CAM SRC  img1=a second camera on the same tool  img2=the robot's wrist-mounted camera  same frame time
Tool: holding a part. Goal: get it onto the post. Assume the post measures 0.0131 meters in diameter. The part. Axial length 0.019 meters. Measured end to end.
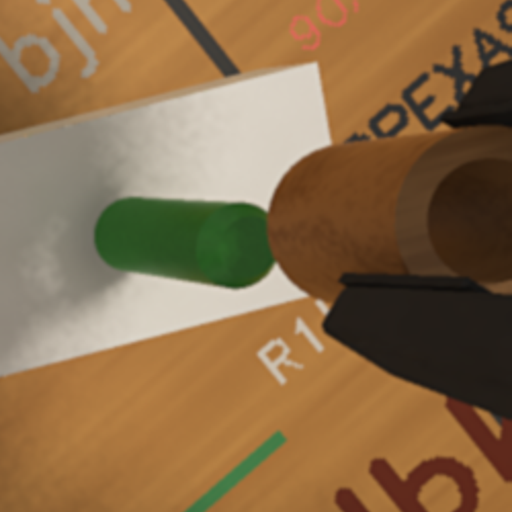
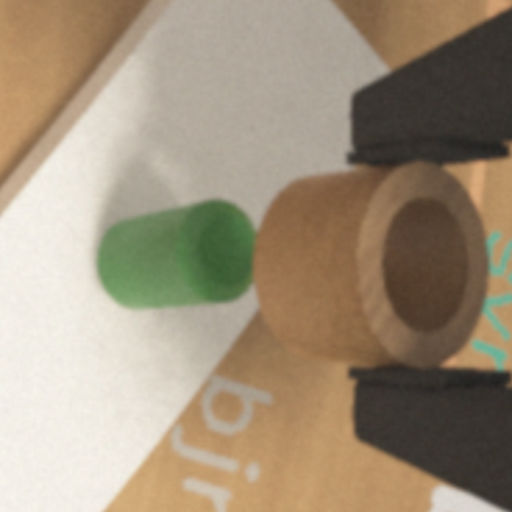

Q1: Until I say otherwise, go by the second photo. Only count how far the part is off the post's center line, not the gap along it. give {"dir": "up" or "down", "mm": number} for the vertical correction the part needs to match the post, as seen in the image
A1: {"dir": "up", "mm": 3.6}

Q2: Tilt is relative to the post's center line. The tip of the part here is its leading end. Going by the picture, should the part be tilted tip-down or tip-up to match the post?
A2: tip-down

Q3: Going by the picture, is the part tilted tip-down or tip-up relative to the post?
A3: tip-up

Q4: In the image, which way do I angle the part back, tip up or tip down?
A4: Tip down

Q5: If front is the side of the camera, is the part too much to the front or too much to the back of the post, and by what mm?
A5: Too much to the back, 2.6 mm.

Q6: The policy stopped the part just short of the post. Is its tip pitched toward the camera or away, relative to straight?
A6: Its tip is pitched toward the camera.

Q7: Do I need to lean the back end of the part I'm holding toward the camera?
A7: Yes.
